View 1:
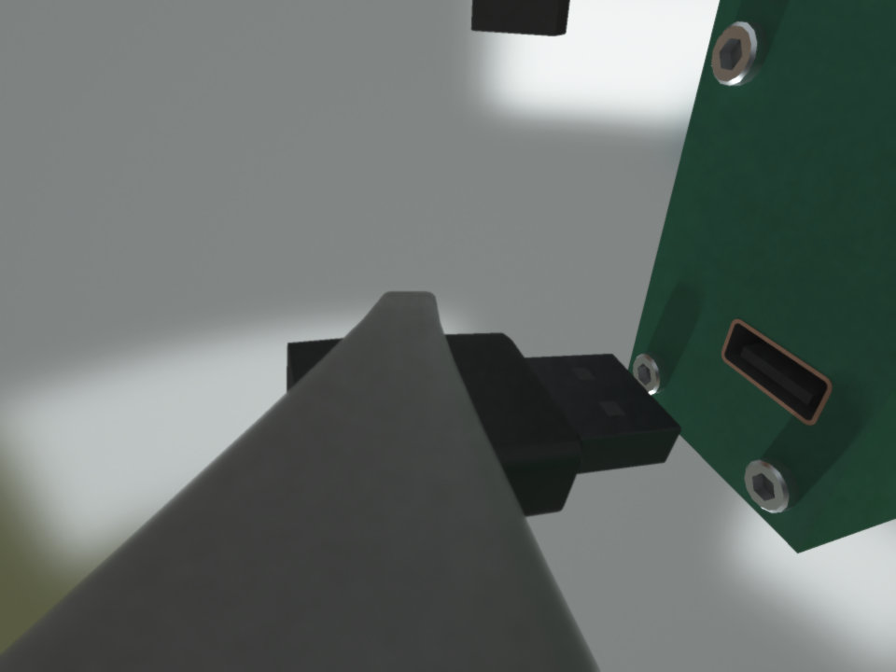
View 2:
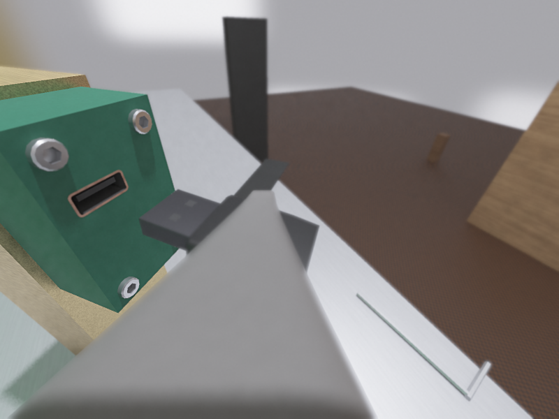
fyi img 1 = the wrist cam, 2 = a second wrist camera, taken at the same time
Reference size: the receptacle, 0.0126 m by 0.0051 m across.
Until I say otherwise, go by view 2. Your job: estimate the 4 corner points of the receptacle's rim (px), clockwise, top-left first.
[69, 197], [119, 171], [127, 188], [81, 216]

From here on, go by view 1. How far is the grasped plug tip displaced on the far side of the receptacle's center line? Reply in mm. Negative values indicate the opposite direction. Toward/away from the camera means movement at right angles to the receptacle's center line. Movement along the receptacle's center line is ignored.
-0.5

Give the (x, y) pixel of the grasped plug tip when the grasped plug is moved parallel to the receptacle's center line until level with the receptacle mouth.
[776, 372]

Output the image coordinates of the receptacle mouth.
[771, 369]

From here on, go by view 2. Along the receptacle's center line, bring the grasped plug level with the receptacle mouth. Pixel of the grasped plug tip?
[98, 193]

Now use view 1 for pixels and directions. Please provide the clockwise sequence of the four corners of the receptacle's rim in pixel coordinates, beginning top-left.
[736, 321], [829, 384], [810, 422], [723, 356]

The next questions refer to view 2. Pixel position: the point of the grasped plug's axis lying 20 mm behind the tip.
[245, 240]

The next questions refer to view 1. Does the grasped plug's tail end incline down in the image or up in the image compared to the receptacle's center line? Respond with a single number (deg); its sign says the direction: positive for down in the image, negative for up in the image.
-6.6

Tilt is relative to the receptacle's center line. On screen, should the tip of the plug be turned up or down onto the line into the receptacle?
up

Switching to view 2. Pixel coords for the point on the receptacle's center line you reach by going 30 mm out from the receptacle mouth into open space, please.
[211, 220]

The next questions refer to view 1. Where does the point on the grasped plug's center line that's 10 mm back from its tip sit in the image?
[550, 412]

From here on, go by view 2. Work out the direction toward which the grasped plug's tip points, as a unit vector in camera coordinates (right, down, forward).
[-0.94, -0.31, 0.14]

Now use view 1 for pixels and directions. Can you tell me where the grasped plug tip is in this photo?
[638, 404]

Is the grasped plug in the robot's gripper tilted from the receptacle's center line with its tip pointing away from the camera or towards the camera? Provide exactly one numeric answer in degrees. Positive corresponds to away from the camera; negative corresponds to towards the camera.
4.8

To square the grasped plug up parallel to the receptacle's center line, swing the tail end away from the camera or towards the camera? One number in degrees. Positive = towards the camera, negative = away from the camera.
-4.8

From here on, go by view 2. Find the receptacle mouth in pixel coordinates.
[101, 192]

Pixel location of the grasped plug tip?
[160, 210]
